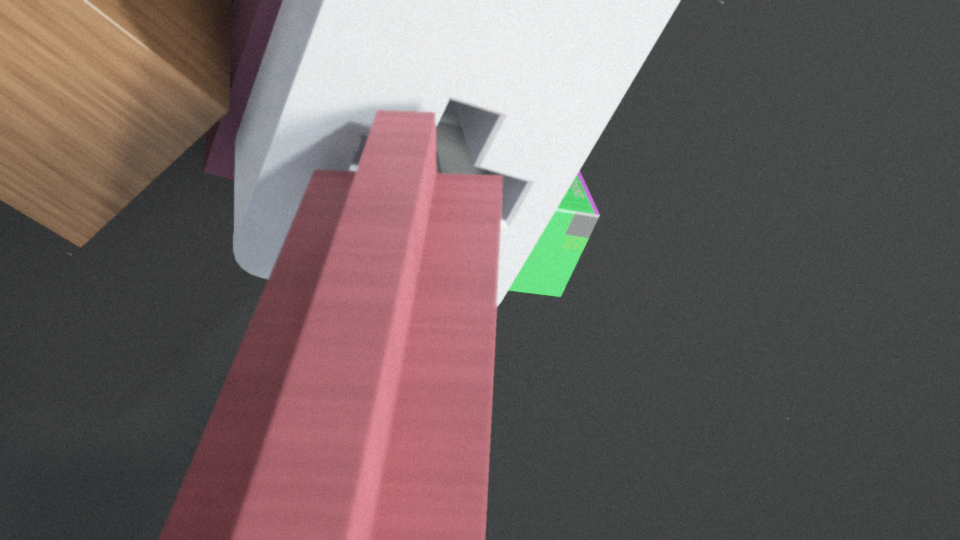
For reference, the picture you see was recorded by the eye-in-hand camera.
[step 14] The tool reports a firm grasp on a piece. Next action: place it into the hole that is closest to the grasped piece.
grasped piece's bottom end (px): [408, 197]
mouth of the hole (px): [439, 183]
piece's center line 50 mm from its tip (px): [377, 337]
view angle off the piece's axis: 29°
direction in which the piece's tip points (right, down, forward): [0.04, -0.54, 0.84]
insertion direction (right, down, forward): [-0.18, -0.65, 0.74]
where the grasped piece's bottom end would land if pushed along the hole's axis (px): [404, 176]

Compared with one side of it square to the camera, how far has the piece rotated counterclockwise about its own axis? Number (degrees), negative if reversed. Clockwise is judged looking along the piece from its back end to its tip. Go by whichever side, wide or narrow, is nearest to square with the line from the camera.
13

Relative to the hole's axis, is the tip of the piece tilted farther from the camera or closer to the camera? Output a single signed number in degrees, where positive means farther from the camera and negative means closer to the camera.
10

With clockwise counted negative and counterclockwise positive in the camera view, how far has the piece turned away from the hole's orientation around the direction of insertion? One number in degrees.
+24°

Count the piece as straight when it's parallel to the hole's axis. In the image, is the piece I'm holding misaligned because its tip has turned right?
Yes

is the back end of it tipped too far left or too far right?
left

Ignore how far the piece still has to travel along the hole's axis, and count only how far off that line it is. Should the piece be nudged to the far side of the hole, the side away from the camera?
Yes

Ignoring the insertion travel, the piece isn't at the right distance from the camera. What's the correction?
Move it farther from the camera.
